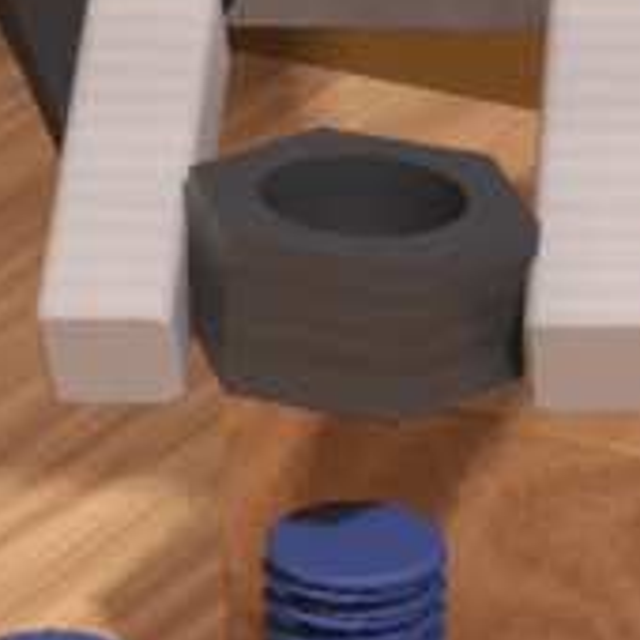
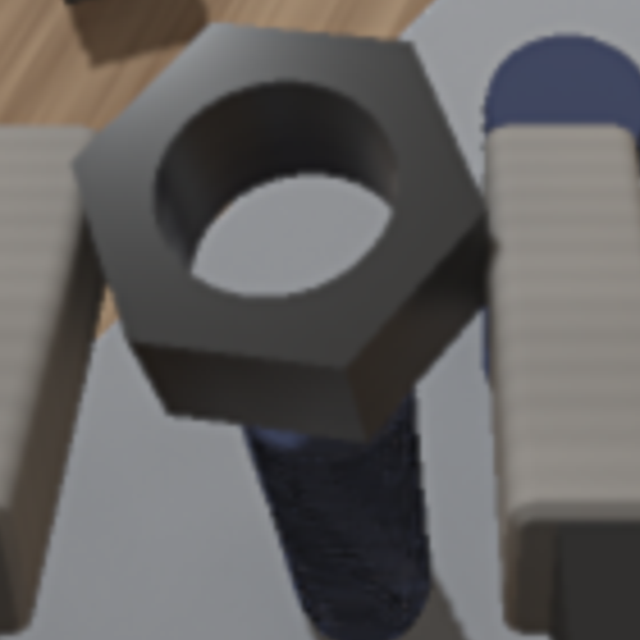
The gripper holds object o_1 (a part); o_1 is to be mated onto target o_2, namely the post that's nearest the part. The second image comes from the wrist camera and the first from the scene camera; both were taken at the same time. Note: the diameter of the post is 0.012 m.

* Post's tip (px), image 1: (355, 537)
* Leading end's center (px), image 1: (354, 349)
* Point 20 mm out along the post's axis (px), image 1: (355, 244)
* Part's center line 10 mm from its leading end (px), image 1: (363, 198)
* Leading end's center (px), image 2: (302, 273)
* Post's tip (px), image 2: (321, 370)
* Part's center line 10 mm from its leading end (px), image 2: (275, 186)
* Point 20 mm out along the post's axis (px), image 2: (290, 220)
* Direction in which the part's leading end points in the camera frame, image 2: [0.09, 0.50, 0.86]
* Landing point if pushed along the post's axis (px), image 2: (321, 366)
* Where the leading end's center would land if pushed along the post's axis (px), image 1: (354, 539)
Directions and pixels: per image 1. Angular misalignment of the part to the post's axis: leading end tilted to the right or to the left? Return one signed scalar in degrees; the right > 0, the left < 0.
-3
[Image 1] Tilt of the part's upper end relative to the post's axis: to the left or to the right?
Right
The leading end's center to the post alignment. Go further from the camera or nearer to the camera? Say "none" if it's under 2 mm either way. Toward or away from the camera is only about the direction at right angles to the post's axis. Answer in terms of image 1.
none
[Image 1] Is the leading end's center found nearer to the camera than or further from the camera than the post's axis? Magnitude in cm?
Nearer, 0.03 cm
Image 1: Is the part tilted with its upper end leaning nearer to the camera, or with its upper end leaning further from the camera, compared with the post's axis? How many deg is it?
0°
